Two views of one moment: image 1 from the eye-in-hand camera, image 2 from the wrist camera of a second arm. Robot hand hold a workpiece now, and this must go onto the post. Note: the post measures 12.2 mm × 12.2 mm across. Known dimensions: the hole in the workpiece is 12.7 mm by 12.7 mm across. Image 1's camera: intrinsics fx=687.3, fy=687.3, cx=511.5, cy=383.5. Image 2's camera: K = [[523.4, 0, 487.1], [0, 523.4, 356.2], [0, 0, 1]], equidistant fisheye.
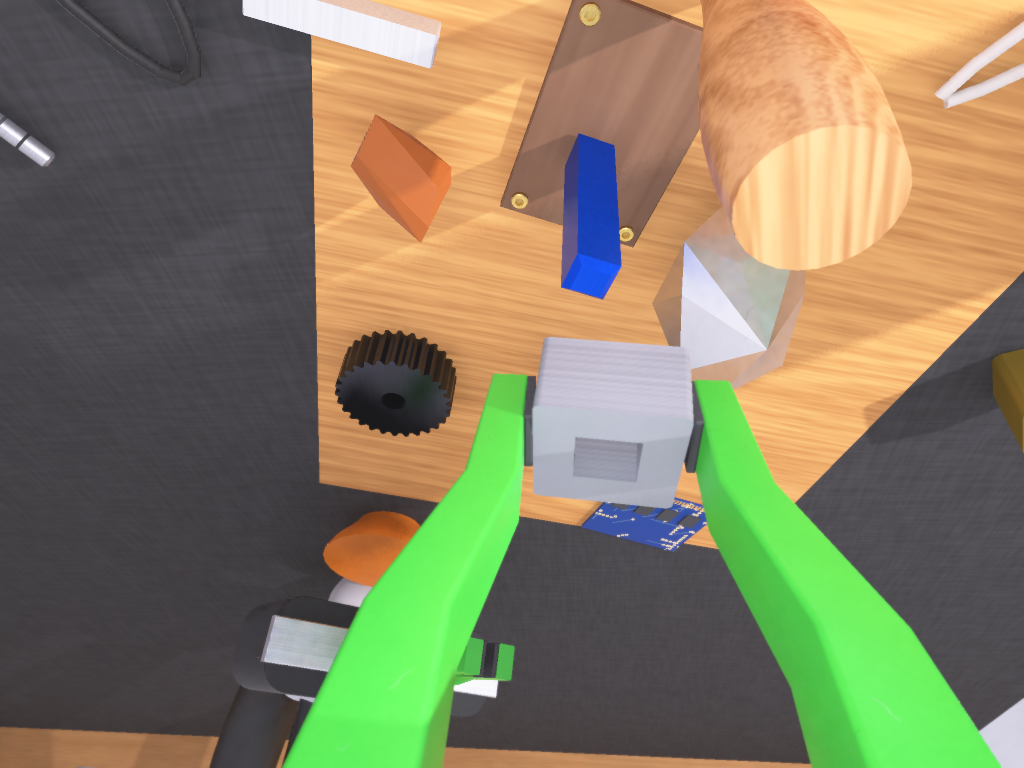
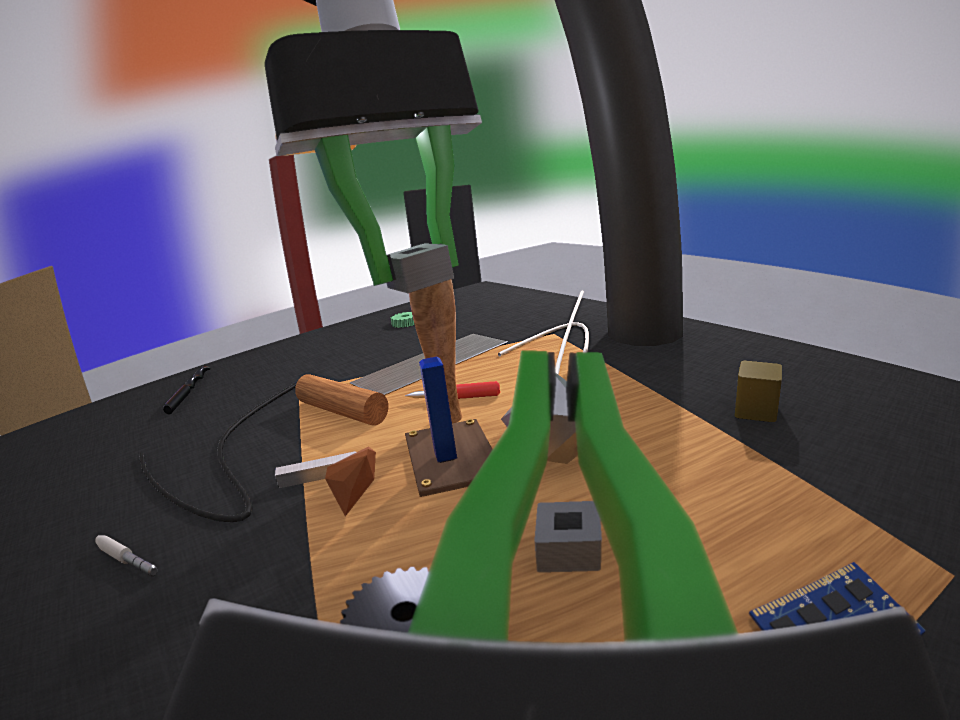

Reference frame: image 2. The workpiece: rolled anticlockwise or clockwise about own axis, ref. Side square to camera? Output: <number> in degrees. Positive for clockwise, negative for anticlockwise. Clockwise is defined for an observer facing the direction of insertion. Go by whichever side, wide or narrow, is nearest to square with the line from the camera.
-24

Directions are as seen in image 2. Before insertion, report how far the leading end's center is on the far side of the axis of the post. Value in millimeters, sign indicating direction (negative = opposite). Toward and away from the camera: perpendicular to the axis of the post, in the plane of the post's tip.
7.3

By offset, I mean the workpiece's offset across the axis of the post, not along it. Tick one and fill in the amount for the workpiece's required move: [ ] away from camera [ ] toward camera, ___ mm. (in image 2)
Toward camera, 7.3 mm

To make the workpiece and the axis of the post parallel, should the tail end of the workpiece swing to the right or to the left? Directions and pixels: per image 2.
Right

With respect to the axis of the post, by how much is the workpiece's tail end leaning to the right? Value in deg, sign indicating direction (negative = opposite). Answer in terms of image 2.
-4

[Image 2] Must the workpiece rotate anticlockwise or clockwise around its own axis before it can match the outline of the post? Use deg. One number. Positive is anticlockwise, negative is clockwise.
-19

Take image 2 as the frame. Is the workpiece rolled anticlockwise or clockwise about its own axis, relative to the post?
Anticlockwise
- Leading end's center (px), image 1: (610, 390)
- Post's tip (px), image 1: (590, 282)
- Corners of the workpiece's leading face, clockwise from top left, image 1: (543, 335), (691, 346), (670, 439), (542, 427)
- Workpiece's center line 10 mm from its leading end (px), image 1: (608, 426)
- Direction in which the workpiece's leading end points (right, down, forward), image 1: [0.14, -0.73, 0.67]
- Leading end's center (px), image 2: (420, 283)
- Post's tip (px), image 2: (430, 360)
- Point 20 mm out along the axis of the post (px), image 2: (425, 326)
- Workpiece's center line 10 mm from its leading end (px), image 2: (416, 265)
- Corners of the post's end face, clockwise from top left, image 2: (422, 359), (436, 356), (438, 361), (424, 363)
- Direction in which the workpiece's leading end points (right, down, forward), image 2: [0.18, 0.92, 0.36]
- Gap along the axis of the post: 42.8 mm
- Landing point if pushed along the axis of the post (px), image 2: (430, 355)
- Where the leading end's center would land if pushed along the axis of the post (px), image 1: (606, 263)
